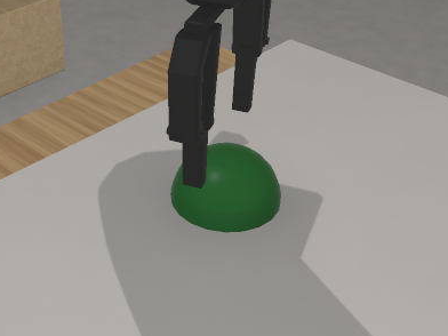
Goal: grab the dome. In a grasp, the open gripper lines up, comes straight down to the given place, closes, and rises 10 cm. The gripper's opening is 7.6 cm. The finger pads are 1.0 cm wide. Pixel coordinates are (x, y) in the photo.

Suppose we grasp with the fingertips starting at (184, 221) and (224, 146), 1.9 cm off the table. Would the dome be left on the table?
Yes
